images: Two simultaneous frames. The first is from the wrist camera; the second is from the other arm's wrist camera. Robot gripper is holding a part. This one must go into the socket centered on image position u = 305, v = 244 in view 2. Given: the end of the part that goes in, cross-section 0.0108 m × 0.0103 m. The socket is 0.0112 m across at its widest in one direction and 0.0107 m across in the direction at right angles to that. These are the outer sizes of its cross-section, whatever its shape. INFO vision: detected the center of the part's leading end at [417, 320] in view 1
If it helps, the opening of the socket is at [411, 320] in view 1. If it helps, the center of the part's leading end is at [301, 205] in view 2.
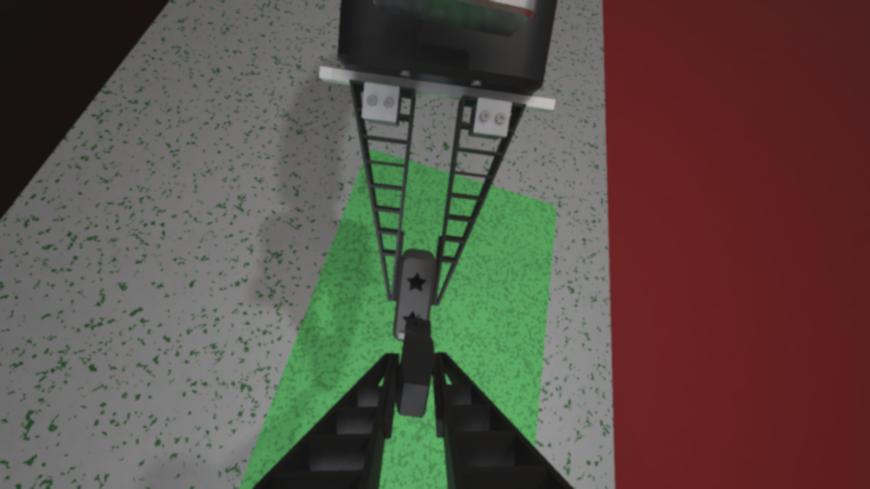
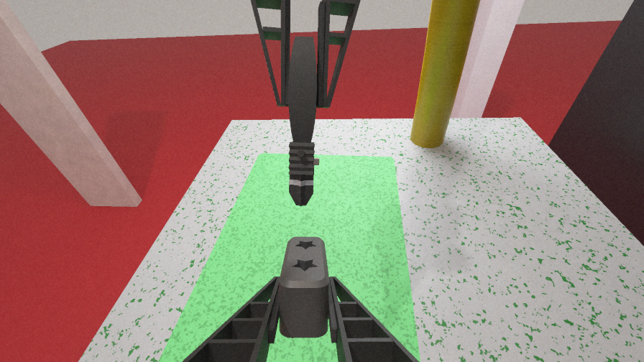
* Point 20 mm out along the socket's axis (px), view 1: [410, 334]
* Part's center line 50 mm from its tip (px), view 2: [303, 90]
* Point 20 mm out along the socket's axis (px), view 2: [306, 205]
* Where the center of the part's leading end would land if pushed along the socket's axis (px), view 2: [300, 251]
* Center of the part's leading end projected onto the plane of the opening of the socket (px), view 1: [417, 306]
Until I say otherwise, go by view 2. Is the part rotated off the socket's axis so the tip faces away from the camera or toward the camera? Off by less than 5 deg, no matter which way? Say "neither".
neither
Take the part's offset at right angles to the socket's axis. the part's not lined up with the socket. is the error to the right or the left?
to the left
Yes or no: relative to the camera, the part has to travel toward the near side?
No
